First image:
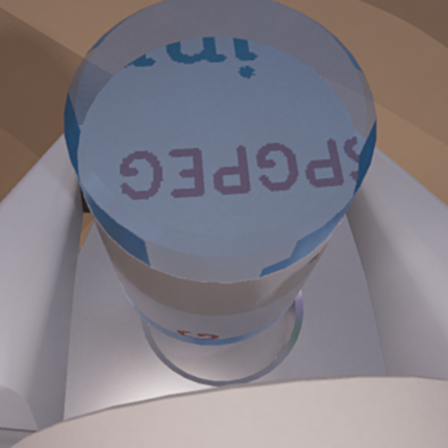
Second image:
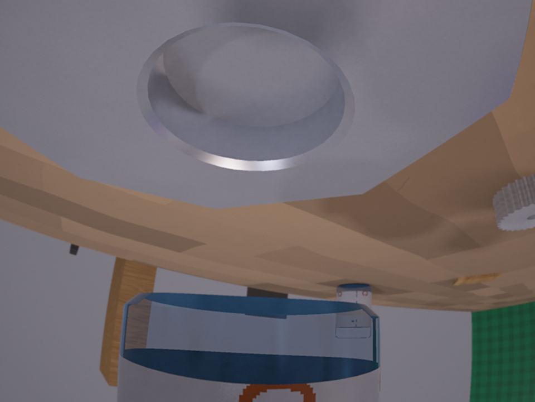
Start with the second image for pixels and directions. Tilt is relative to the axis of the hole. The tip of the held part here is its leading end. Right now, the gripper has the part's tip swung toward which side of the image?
Left
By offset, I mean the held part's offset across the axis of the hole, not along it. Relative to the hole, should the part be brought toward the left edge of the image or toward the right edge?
It should be brought toward the left edge.
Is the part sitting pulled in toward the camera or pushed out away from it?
Pushed out away from the camera, 2 mm.
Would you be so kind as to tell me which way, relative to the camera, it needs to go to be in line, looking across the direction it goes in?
Toward the camera
